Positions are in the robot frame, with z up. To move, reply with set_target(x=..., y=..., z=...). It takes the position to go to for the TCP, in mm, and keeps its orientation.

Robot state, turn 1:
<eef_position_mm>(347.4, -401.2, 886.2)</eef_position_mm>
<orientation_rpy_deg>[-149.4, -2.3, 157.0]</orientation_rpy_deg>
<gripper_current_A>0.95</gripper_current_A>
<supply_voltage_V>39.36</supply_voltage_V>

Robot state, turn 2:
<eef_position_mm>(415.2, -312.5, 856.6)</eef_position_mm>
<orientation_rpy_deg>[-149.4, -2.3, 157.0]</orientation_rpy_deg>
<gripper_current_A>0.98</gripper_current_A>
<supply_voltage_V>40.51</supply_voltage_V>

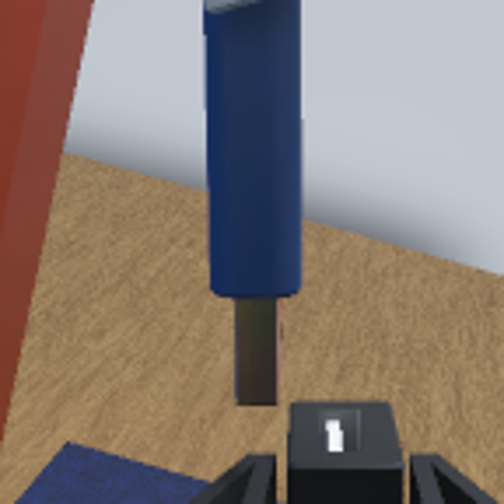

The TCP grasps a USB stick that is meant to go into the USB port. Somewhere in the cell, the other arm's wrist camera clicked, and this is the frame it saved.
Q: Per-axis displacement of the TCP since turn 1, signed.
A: (67.8, 88.7, -29.6)
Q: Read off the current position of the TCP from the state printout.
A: (415.2, -312.5, 856.6)
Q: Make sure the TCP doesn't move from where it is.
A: set_target(x=415.2, y=-312.5, z=856.6)
